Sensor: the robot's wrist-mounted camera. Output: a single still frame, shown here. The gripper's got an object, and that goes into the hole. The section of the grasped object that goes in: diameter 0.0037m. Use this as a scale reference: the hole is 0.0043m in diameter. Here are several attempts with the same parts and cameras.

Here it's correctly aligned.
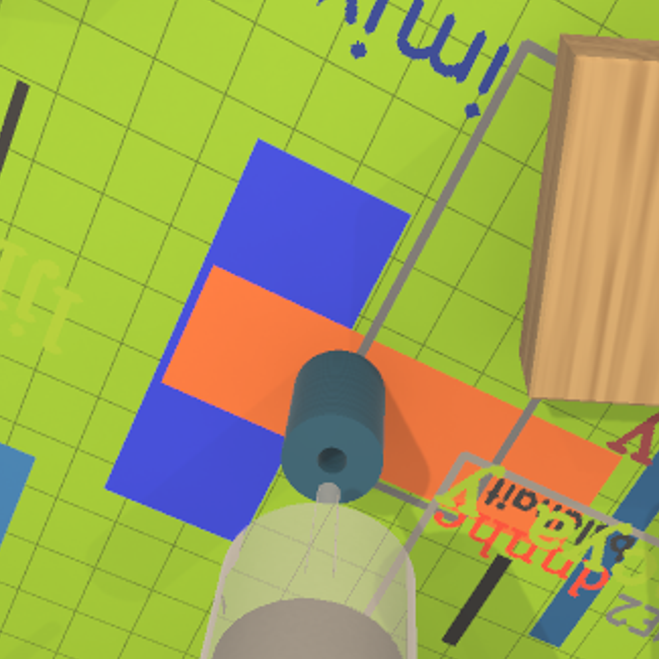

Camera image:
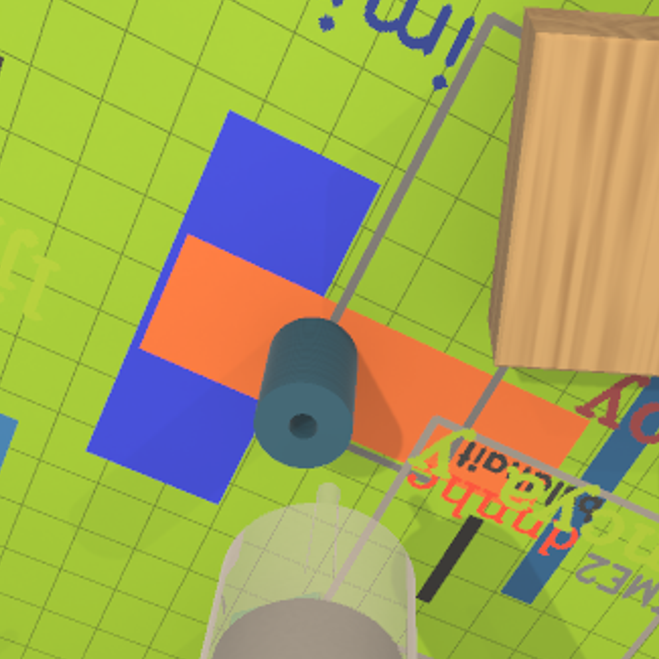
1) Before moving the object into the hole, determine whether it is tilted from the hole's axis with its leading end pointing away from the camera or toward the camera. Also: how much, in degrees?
3 degrees away
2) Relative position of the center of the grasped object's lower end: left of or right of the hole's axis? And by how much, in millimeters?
4.7 mm right
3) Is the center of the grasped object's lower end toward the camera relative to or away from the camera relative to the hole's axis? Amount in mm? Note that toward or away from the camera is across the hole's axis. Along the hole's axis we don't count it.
0.4 mm away
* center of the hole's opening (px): [303, 426]
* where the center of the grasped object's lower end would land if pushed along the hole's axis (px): [334, 433]

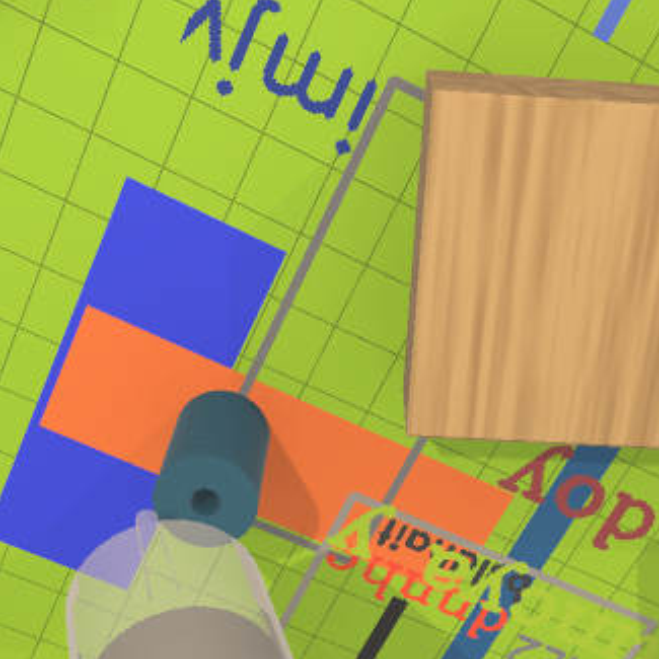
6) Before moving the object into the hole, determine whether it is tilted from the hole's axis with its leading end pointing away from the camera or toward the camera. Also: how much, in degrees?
6 degrees away
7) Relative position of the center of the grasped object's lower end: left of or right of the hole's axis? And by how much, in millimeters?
7.1 mm left
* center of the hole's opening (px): [205, 502]
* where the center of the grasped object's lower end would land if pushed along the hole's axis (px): [152, 501]

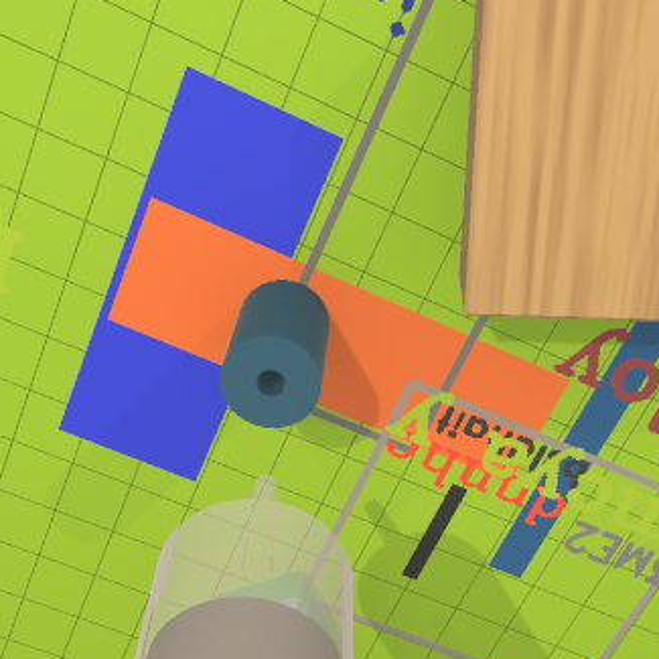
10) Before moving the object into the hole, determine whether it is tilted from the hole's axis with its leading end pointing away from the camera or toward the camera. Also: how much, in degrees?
0 degrees
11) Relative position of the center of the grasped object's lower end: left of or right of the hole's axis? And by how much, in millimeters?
2.4 mm right
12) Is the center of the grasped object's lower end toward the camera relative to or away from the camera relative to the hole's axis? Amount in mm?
7.4 mm away
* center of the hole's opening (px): [270, 383]
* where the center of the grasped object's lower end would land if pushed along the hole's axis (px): [277, 430]
